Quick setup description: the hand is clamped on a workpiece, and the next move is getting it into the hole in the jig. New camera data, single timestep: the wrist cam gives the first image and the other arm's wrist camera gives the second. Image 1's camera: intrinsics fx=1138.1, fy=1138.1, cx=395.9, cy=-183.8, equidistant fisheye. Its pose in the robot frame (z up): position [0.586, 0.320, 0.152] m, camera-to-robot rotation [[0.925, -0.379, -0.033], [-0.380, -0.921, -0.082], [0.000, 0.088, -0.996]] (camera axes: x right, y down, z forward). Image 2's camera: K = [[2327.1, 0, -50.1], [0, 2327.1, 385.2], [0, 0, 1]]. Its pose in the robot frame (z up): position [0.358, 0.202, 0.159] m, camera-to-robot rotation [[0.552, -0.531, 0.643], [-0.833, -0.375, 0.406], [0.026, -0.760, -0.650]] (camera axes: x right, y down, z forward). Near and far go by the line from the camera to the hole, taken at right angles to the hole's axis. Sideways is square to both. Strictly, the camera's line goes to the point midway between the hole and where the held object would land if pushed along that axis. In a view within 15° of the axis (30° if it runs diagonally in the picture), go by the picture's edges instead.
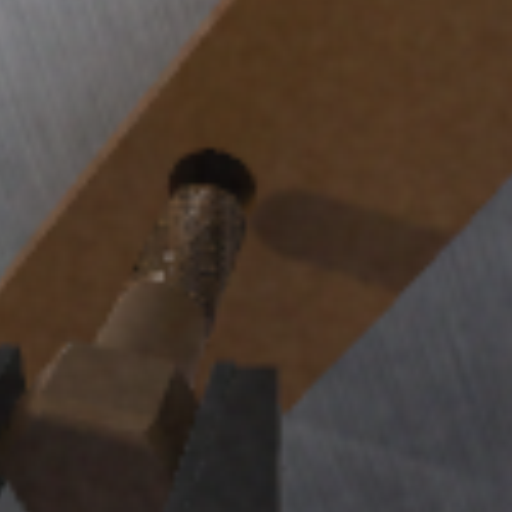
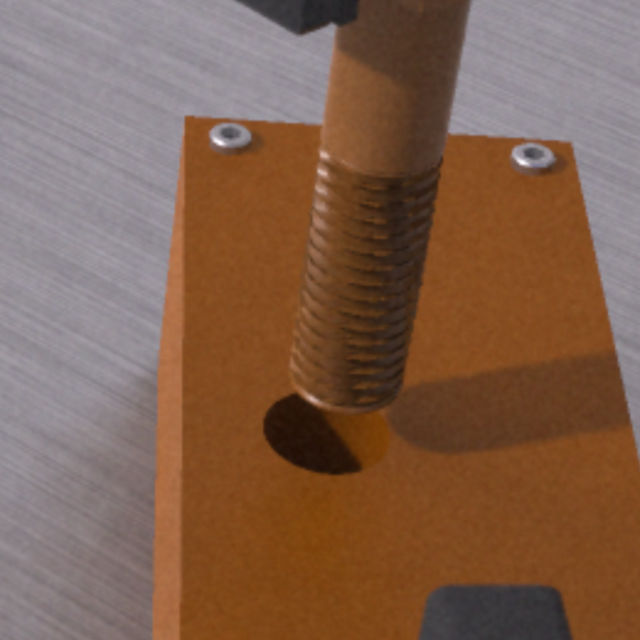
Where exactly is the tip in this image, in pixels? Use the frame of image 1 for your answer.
(205, 219)

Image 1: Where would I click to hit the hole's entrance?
(212, 190)

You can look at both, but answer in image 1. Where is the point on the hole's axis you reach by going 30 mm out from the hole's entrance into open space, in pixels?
(175, 285)

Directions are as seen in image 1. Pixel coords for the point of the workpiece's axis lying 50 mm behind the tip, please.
(120, 418)

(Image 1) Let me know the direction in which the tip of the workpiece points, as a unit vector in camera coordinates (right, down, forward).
[0.02, -0.09, 1.00]

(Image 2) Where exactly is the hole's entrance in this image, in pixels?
(326, 431)

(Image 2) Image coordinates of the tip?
(345, 379)

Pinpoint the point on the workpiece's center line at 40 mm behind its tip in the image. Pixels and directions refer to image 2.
(396, 51)

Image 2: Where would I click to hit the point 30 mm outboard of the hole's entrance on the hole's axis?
(367, 200)

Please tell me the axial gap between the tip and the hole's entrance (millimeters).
8 mm

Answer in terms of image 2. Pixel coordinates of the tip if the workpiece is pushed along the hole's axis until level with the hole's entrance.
(335, 436)

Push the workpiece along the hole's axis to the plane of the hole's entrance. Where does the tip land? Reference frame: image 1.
(213, 197)

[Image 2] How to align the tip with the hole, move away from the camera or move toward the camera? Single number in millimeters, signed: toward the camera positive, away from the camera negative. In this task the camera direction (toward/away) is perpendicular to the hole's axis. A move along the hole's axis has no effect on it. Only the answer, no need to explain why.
-1

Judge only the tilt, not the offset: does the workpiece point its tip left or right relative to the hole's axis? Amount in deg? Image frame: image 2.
right, 1°

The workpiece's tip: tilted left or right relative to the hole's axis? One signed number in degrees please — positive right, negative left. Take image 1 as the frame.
1

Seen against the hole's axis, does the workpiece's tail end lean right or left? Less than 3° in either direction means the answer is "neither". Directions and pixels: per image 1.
neither
